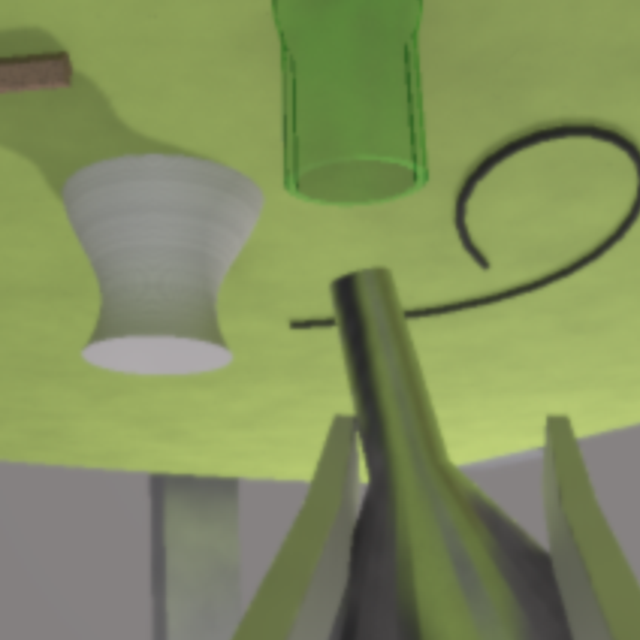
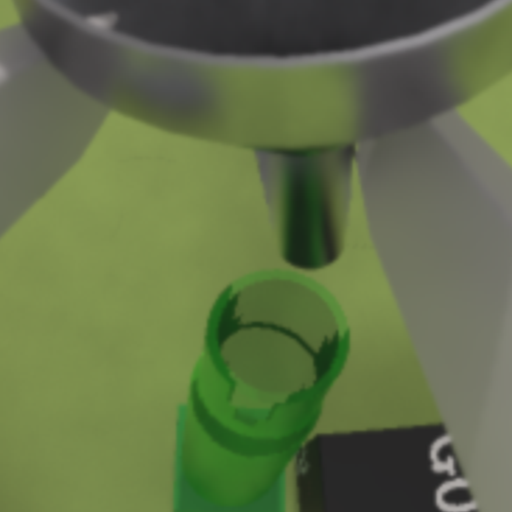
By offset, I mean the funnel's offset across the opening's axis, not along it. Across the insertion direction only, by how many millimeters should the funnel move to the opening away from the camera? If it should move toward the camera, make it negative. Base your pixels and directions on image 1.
-12.5 mm
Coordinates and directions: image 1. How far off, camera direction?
12.5 mm too far from the camera.
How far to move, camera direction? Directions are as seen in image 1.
12.5 mm toward the camera.
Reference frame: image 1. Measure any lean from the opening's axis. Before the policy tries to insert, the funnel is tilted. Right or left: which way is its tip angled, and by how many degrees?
Left, 11 degrees
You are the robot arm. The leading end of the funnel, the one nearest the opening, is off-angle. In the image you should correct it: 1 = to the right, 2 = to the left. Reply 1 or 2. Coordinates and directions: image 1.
1
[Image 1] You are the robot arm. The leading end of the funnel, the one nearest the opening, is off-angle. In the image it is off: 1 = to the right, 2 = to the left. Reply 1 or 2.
2
